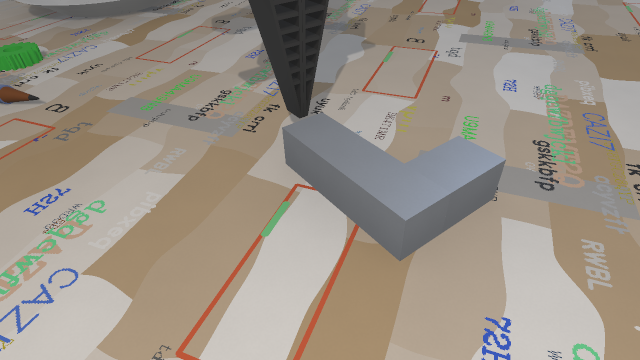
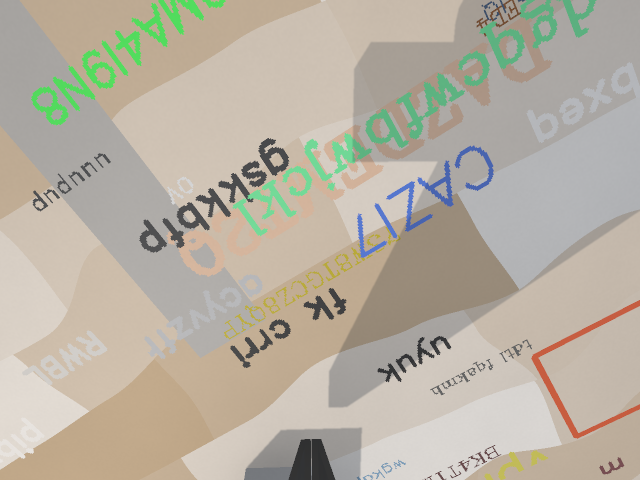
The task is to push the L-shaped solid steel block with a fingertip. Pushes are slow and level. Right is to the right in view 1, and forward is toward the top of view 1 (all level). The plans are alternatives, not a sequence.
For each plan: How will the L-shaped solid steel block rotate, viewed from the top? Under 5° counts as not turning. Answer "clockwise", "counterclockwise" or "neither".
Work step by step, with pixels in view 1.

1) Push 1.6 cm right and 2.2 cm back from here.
Center of mass: [383, 177]
Path: [297, 112] to [328, 133]
The line of the push goes through the center of mass.
That leaves almost no lever to turn it.
Answer: neither

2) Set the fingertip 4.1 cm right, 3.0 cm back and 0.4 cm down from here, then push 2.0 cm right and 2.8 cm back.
Center of mass: [383, 177]
Path: [378, 148] to [434, 183]
Looking along the push, its line passes 1.5 cm left of the center of mass.
Pushing on the left turns it clockwise.
Answer: clockwise

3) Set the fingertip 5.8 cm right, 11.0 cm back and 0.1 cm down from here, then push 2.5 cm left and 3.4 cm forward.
Center of mass: [383, 177]
Path: [465, 276] to [374, 206]
Looking along the push, its line passes 1.8 cm left of the center of mass.
Pushing on the left turns it clockwise.
Answer: clockwise

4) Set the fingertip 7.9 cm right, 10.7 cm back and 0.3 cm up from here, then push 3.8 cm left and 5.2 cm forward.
Center of mass: [383, 177]
Path: [532, 261] to [389, 167]
Looking along the push, its line passes 0.1 cm right of the center of mass.
That leaves almost no lever to turn it.
Answer: neither

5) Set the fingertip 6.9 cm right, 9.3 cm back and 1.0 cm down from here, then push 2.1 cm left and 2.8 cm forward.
Center of mass: [383, 177]
Path: [476, 255] to [406, 205]
Looking along the push, its line passes 0.1 cm right of the center of mass.
That leaves almost no lever to turn it.
Answer: neither
